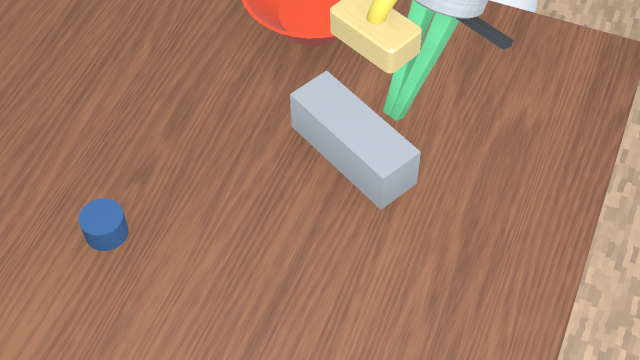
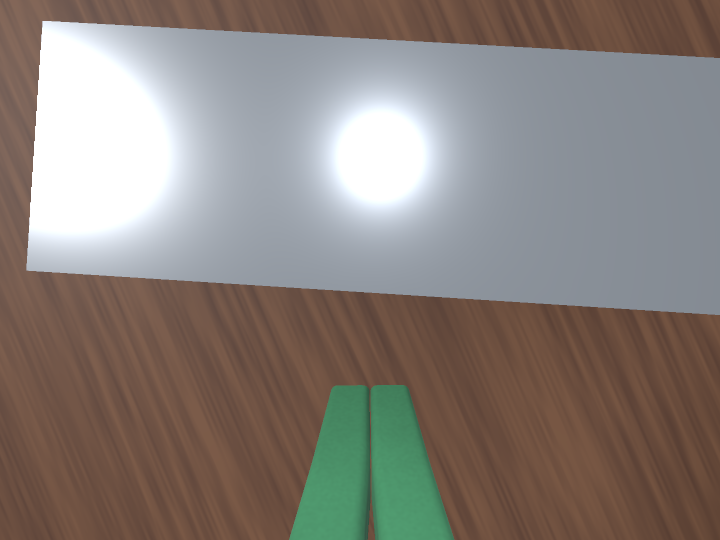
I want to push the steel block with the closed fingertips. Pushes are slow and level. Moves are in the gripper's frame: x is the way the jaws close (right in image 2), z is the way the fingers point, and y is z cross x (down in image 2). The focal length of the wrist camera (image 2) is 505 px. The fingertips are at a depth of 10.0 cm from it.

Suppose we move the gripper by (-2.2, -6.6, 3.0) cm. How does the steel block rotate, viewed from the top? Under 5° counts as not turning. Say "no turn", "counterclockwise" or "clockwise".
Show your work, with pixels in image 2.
The push goes from (370, 408) to (255, 45).
In image 2, it goes mostly up.
The center of mass is at (385, 189).
The push's line passes left of the center of mass.
Pushing up, left of the center of mass, turns it clockwise.
Answer: clockwise
